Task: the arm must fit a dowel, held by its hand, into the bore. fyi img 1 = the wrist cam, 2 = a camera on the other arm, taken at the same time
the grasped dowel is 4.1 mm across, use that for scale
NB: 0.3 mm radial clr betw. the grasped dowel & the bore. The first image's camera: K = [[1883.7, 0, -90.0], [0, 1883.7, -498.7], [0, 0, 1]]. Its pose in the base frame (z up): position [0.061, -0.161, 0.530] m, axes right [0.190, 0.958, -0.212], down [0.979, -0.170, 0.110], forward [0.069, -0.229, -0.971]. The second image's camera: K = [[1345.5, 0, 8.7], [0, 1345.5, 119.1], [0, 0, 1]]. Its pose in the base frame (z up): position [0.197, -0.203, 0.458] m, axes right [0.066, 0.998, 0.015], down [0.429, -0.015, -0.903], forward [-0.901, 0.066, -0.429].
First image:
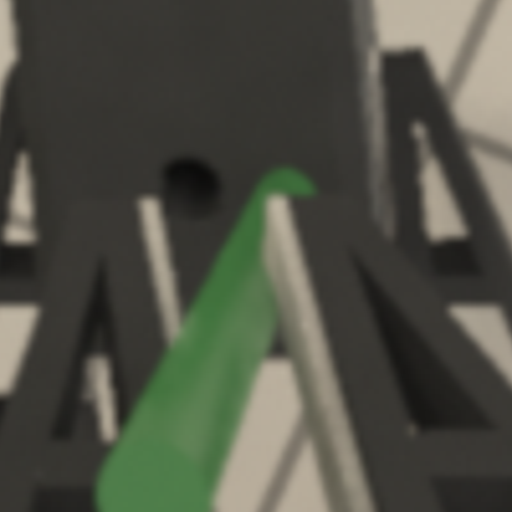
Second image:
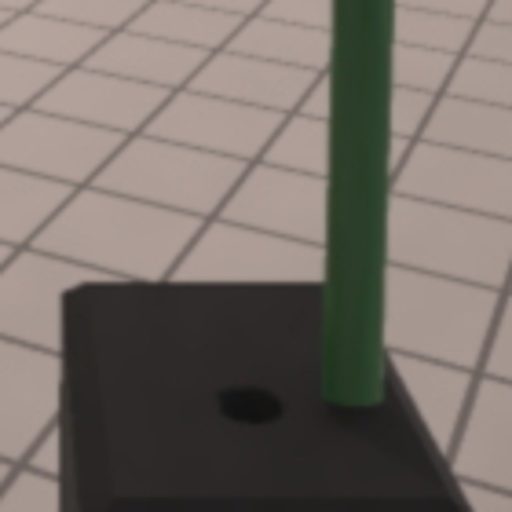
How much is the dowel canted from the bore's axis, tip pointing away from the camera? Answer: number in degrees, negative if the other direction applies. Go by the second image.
-11
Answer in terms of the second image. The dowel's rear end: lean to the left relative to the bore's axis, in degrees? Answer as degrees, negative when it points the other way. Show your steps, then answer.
Tip at [351, 395]
20 mm back along its center line: [360, 105]
If it were straight, that would be at [377, 119]
The difference has a component of 16.8 px to the left
At about 15.91 px/mm, that's 16.8 / 15.91 = 1.1 mm
Its rear end leans asin(1.1 / 20) = 3° that way, so its tip points to the right
So: 3
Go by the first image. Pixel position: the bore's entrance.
[189, 190]
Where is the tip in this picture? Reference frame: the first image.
[286, 199]
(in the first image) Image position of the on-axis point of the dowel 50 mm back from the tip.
[207, 377]
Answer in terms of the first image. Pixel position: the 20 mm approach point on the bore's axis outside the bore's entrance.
[158, 306]
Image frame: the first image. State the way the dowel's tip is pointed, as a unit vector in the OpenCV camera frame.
[0.26, 0.19, 0.95]
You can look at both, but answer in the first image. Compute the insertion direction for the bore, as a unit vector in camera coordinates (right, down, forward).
[0.24, 0.00, 0.97]
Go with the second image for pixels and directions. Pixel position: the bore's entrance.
[249, 404]
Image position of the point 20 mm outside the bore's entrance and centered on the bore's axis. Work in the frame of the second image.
[267, 130]
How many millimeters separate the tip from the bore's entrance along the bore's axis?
0.9 mm
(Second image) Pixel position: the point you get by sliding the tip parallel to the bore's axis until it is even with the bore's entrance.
[350, 407]
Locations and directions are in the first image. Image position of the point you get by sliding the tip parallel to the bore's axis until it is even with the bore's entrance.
[287, 195]
